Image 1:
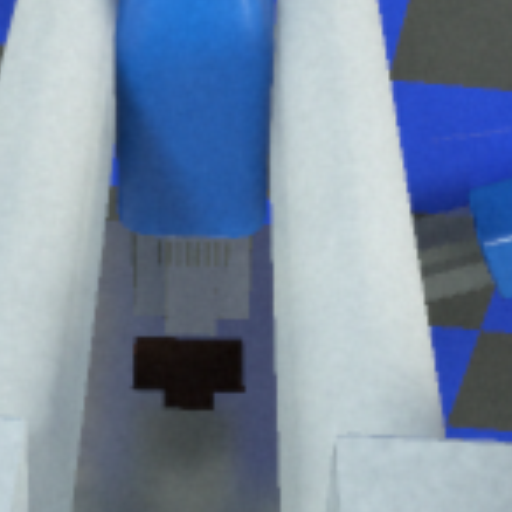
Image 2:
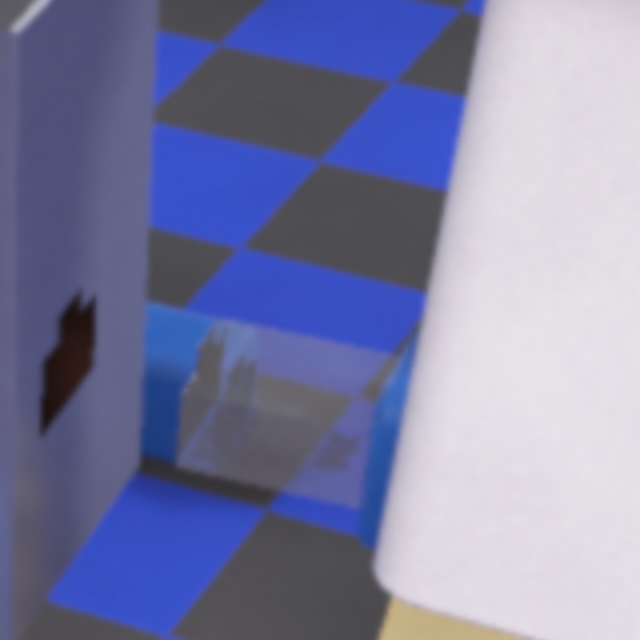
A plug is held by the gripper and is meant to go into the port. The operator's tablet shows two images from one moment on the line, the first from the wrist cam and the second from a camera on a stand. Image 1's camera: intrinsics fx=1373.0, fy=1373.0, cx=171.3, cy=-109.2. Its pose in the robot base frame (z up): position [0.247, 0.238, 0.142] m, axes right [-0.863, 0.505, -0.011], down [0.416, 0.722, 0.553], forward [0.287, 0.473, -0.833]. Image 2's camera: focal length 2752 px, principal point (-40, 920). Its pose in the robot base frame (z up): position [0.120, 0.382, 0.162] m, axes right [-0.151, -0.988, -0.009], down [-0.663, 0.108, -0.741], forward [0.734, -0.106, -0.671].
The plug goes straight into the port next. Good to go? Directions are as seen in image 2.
No. Swing the plug's rear end 2° towards the camera, pivoting on its leading end. Then push it straight in.
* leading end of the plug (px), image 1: (191, 293)
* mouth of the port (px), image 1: (188, 364)
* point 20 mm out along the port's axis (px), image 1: (195, 234)
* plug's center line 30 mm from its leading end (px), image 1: (194, 66)
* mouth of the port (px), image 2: (68, 365)
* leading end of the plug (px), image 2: (201, 394)
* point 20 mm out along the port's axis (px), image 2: (309, 416)
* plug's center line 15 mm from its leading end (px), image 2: (387, 435)
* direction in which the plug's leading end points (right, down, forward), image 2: [-0.93, -0.26, 0.26]
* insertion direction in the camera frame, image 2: [-0.92, -0.26, 0.30]
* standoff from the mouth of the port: 11 mm
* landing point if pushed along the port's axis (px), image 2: (68, 366)
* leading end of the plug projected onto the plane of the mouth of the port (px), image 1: (188, 363)
